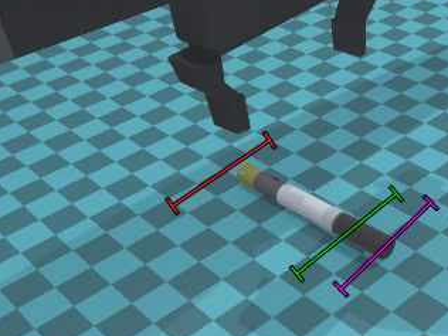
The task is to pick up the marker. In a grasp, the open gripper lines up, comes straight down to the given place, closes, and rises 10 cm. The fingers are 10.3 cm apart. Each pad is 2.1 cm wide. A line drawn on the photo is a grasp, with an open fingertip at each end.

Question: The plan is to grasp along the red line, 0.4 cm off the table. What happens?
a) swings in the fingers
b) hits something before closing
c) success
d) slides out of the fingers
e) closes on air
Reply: e
